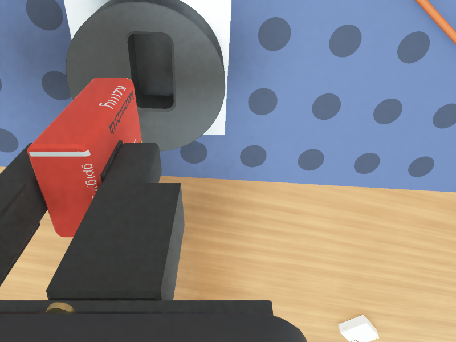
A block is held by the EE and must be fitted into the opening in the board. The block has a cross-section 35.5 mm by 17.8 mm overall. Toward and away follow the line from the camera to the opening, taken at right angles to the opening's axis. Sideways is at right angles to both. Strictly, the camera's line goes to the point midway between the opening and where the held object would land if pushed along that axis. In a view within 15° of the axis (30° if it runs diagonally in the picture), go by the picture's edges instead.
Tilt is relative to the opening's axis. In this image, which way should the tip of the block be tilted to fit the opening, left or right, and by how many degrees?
Left, 3.6 degrees

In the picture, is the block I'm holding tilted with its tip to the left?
No

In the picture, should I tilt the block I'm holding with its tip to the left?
Yes

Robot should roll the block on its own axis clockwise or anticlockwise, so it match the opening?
clockwise

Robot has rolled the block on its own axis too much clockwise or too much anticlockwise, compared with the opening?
anticlockwise

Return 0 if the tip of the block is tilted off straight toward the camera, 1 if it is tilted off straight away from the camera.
1

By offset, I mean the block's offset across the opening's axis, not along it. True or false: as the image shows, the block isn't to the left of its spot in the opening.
False

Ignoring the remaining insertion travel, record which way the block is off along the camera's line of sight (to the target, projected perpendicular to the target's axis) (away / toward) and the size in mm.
Away, 12.2 mm

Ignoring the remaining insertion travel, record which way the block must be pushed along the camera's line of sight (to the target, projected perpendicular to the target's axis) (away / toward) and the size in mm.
Toward, 12.2 mm
